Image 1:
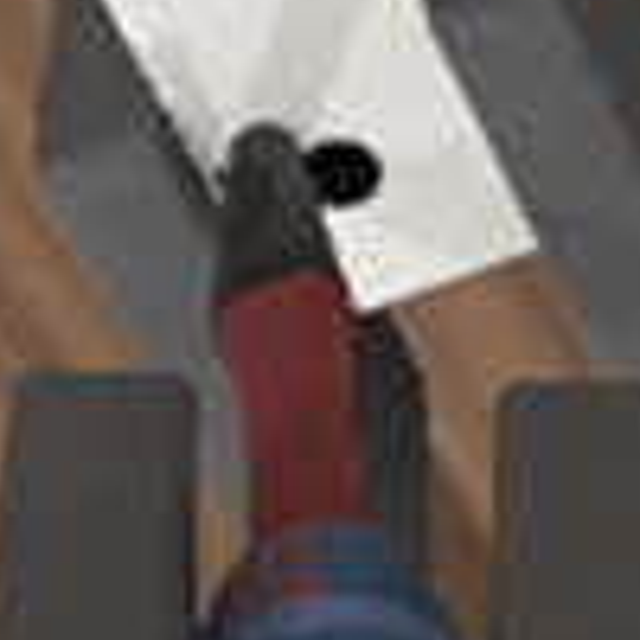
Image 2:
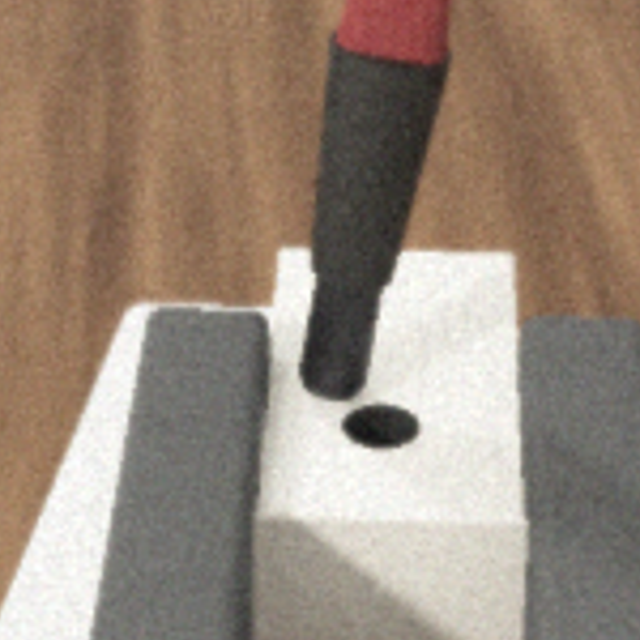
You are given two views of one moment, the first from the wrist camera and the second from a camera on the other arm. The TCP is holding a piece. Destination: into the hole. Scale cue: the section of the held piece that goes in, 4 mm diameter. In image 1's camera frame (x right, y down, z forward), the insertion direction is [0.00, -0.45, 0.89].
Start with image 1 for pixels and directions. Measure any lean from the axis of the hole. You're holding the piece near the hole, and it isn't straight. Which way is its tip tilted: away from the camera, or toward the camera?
away
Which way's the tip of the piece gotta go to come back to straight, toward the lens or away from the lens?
Toward
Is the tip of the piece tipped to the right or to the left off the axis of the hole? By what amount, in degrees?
4° left
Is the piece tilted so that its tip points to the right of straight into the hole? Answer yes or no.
no
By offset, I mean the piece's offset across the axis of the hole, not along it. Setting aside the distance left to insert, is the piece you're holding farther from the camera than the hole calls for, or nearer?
Nearer
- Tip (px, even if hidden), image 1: (263, 152)
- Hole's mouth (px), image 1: (340, 173)
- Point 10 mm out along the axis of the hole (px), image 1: (337, 284)
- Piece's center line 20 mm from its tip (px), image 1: (283, 313)
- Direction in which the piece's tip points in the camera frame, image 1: [-0.07, -0.28, 0.96]
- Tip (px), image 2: (330, 388)
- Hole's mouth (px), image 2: (381, 426)
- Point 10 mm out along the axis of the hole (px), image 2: (384, 272)
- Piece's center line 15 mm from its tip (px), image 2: (373, 144)
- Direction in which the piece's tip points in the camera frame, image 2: [-0.17, 0.95, 0.26]
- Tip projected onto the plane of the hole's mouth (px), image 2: (330, 395)
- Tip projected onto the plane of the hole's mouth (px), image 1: (264, 147)
